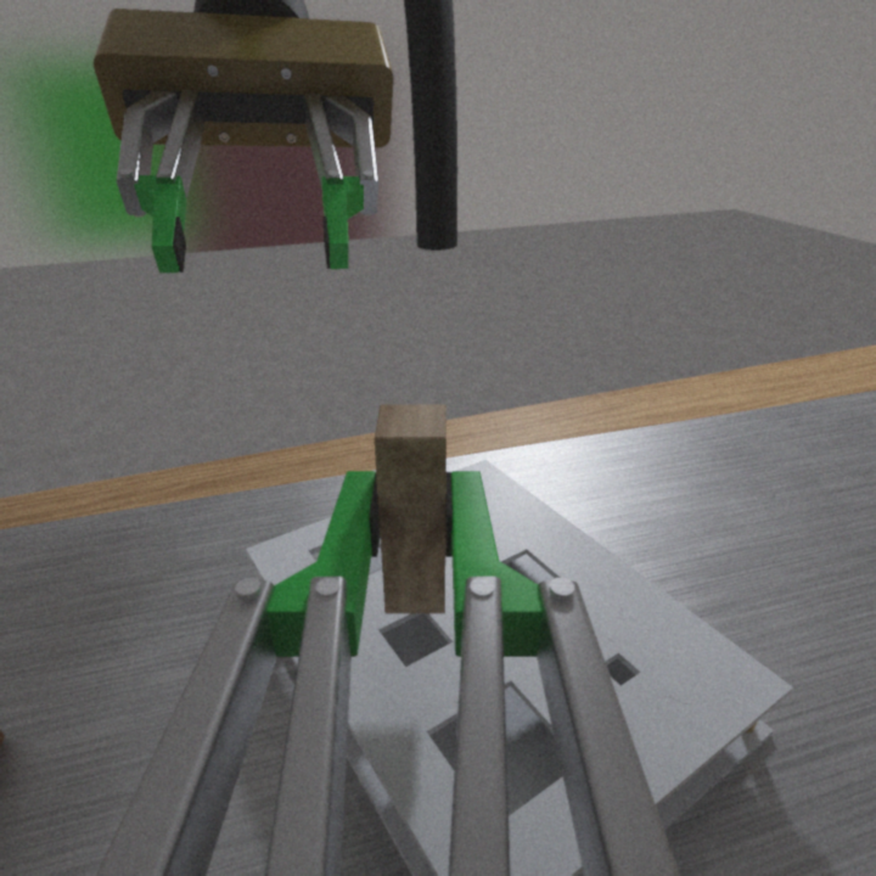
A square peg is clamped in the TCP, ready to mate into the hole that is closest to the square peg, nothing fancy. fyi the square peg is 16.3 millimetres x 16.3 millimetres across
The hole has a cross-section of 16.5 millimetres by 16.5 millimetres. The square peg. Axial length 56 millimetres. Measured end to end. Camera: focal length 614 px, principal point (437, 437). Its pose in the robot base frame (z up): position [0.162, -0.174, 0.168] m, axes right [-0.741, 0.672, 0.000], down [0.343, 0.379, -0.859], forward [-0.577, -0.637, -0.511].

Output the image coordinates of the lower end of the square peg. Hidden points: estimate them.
(416, 593)
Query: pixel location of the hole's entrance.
(415, 635)
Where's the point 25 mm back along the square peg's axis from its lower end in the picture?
(414, 522)
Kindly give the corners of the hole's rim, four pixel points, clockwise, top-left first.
(377, 629), (423, 607), (453, 641), (405, 667)
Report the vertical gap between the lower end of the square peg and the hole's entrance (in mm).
20.2
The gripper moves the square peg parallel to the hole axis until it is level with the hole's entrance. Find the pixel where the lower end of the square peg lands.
(417, 642)
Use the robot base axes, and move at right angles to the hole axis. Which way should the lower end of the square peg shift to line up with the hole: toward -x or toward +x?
-x
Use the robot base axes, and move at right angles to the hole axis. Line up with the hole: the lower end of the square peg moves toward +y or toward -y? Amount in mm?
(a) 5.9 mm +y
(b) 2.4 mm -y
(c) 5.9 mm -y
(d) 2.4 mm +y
b
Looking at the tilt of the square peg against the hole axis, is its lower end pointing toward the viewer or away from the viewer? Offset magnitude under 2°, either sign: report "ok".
ok
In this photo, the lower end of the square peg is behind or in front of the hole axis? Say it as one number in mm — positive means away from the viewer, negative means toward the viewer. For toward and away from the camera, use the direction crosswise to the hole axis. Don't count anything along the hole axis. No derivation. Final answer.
-2.6
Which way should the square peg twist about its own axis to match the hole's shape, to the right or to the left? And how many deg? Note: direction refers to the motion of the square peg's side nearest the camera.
33.5° right
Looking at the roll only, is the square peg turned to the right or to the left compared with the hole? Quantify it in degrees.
33.5° left
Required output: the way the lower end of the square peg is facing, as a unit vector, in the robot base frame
[0.00, 0.00, -1.00]
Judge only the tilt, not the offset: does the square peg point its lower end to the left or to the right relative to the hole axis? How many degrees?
0.0°
